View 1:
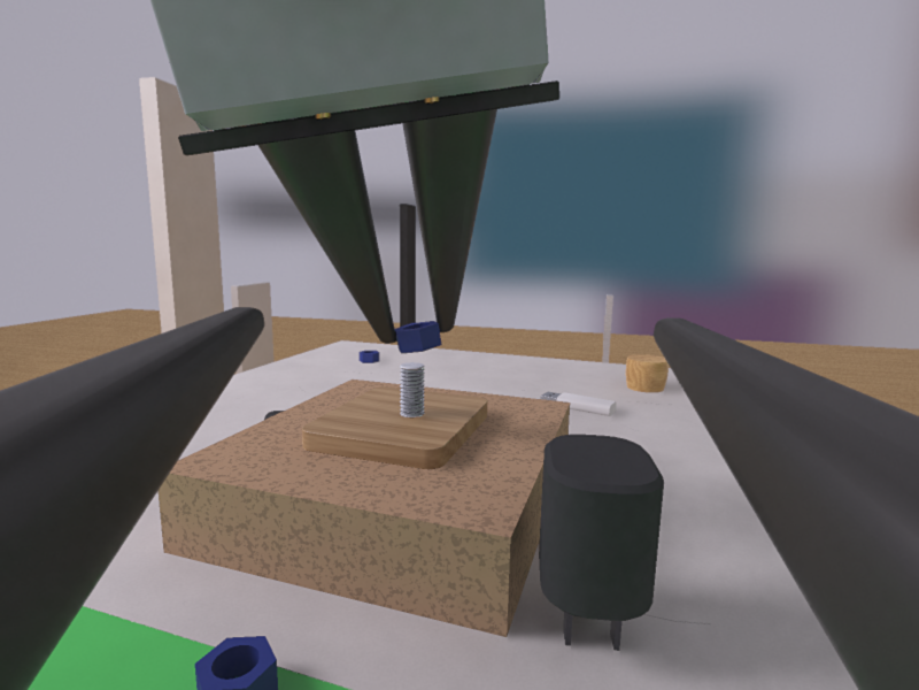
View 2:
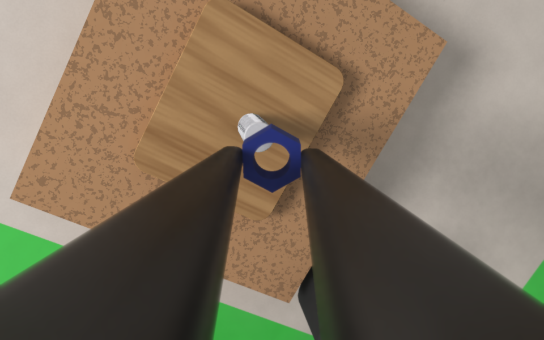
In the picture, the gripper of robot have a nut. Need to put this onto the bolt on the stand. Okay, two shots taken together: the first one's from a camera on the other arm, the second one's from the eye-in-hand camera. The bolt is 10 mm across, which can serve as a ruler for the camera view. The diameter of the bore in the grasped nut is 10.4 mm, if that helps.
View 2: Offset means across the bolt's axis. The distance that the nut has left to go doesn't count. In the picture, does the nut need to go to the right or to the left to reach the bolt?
It needs to go to the left.

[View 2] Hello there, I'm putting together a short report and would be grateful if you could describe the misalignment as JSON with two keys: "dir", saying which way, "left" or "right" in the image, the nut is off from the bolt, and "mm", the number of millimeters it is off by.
{"dir": "right", "mm": 3}

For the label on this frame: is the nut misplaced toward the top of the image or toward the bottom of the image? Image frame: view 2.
Bottom

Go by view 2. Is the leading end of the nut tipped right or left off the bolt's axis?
right
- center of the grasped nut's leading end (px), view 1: (420, 347)
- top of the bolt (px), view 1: (412, 365)
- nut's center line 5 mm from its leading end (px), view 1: (417, 335)
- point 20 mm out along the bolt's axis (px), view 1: (412, 314)
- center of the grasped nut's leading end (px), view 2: (271, 154)
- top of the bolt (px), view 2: (259, 137)
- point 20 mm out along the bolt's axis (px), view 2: (270, 152)
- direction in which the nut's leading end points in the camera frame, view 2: [0.01, -0.27, 0.96]
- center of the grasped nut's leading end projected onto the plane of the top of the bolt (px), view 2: (267, 148)
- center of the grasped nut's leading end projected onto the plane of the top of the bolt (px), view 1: (419, 366)
